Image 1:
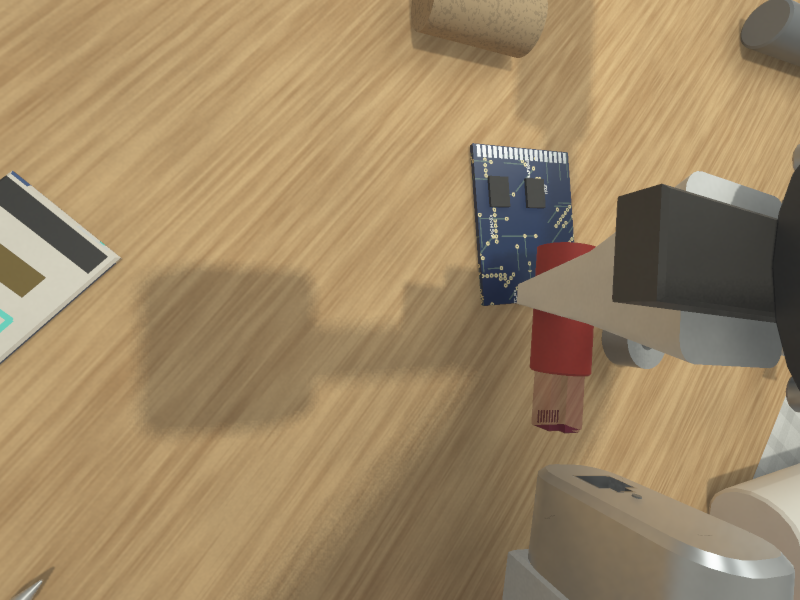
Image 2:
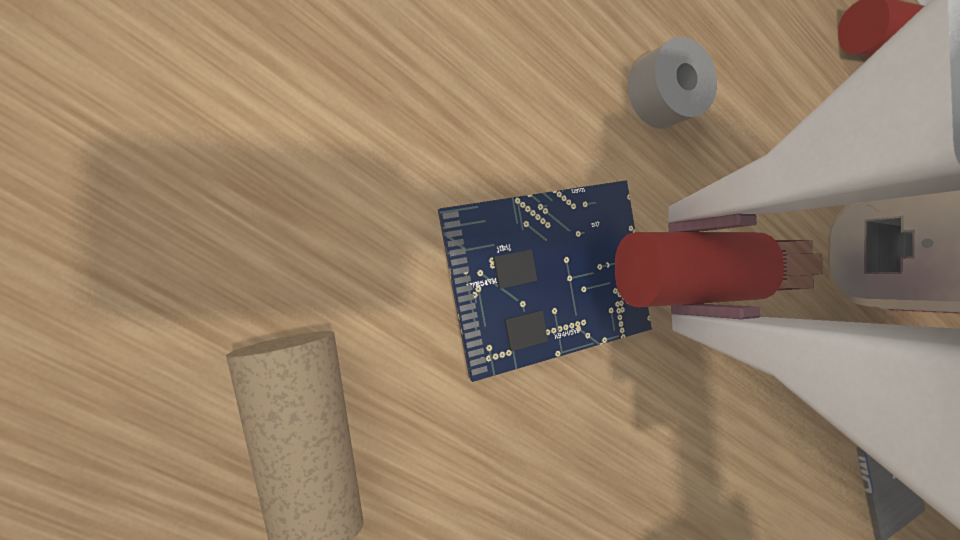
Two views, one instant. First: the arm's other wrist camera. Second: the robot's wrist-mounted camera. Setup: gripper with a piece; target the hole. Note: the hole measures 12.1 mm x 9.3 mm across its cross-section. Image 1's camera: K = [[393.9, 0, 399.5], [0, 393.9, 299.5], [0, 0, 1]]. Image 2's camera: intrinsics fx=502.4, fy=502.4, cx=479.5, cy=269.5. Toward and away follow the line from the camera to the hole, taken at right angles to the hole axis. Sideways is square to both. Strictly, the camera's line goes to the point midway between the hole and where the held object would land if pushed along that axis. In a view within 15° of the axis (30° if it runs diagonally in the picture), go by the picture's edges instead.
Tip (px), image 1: [556, 427]
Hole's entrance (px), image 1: [604, 481]
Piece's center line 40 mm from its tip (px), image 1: [564, 282]
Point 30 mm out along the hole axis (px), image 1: [616, 360]
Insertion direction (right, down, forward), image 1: [-0.15, 0.98, -0.09]
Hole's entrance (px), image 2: [883, 245]
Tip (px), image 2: [800, 264]
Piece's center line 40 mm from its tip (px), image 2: [673, 268]
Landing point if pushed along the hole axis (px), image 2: [826, 266]
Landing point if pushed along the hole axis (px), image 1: [552, 463]
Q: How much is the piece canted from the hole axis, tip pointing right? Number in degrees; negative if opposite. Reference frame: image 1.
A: 3
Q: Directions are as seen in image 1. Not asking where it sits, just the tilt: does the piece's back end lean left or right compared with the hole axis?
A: Left
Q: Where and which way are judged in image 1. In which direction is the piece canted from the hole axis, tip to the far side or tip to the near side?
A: Far side
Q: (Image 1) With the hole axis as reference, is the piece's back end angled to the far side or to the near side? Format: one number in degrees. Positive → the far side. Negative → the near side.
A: -3
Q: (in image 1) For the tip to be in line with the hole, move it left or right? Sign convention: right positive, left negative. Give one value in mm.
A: 12.5
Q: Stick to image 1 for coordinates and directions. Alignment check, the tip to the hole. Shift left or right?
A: Right
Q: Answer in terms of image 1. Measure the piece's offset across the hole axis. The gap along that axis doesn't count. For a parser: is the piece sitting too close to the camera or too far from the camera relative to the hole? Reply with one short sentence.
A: It is too far from the camera.
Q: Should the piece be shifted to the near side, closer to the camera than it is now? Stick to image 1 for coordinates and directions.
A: Yes
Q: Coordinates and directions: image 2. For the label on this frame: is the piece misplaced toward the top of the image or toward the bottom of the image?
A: Bottom
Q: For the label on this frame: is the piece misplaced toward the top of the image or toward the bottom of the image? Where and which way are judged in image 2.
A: Bottom
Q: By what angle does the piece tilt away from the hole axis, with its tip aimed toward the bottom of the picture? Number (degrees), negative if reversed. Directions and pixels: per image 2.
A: -4
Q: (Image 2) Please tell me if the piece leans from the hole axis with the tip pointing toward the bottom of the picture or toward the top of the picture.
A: Up
